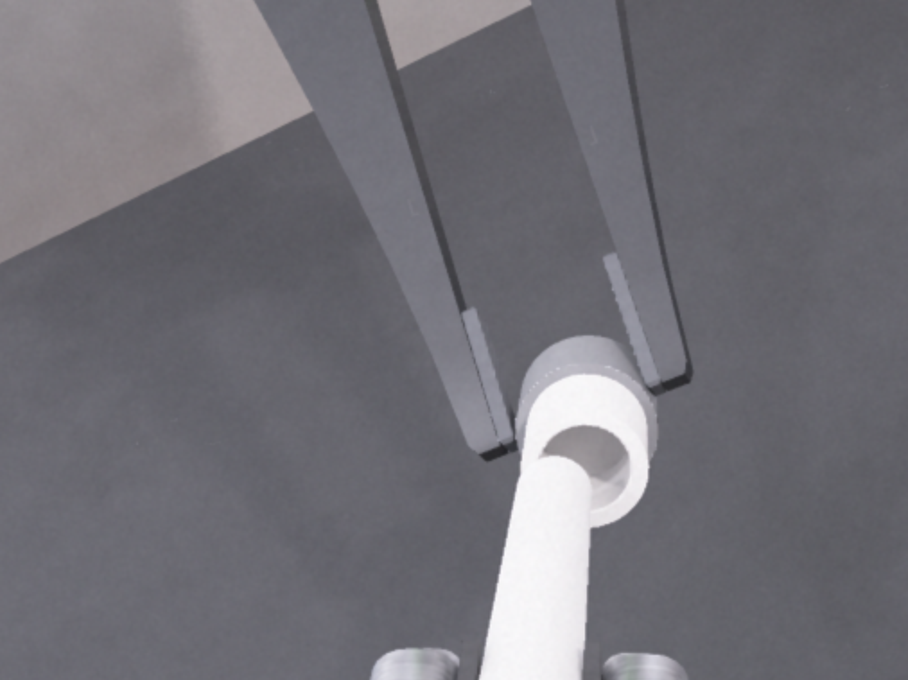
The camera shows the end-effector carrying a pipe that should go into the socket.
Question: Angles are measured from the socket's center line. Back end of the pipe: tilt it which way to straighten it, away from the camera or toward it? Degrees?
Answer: Away from the camera, 6°

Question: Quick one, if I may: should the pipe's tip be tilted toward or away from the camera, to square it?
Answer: Toward

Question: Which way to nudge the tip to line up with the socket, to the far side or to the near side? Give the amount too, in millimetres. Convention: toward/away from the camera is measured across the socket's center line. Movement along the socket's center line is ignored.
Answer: Near side, 2.3 mm

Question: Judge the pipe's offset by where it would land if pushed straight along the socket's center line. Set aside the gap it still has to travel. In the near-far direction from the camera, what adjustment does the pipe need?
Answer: Move it nearer the camera.

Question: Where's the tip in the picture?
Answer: (554,492)

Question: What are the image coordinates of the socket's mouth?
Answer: (585,469)

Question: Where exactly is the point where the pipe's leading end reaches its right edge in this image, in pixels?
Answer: (591,495)

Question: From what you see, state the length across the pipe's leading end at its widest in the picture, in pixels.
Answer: 75 px

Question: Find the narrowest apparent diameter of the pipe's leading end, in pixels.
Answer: 71 px

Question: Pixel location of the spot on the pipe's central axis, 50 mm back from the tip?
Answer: (536,637)

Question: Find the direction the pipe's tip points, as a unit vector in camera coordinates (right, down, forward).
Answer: [-0.08, -0.22, 0.97]

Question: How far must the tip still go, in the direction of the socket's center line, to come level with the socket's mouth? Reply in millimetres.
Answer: 2.6 mm

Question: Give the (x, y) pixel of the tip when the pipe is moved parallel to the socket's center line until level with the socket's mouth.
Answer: (555,484)
